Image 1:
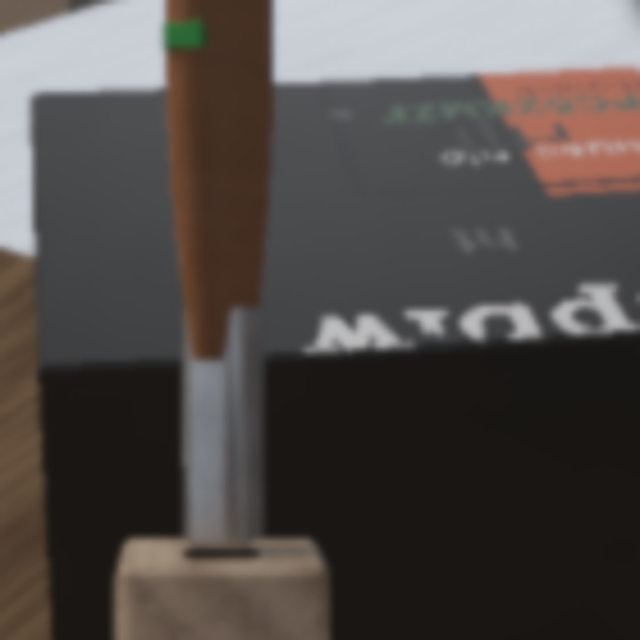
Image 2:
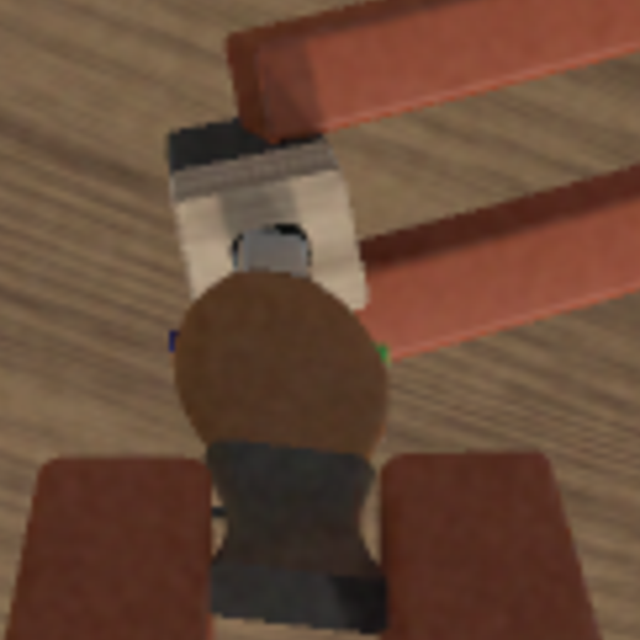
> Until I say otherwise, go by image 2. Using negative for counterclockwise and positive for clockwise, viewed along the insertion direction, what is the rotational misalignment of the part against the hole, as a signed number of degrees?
+19°
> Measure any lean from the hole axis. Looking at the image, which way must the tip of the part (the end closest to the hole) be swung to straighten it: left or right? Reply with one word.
left
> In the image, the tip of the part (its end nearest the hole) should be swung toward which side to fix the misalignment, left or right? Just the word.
left
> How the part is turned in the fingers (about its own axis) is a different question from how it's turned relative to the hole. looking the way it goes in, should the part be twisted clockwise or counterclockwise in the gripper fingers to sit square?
counterclockwise
